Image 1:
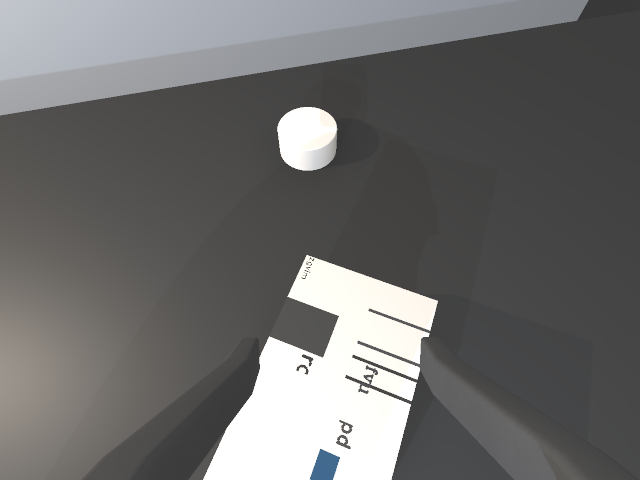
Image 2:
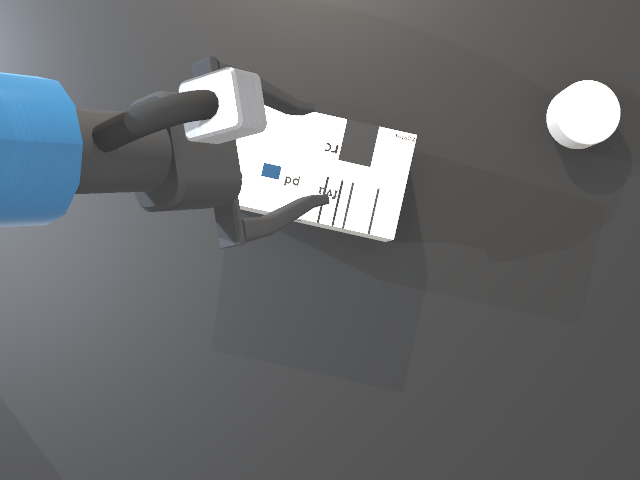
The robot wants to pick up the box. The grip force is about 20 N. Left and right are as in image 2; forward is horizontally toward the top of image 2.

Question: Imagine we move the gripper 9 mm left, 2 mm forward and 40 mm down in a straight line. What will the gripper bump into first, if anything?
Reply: Nothing
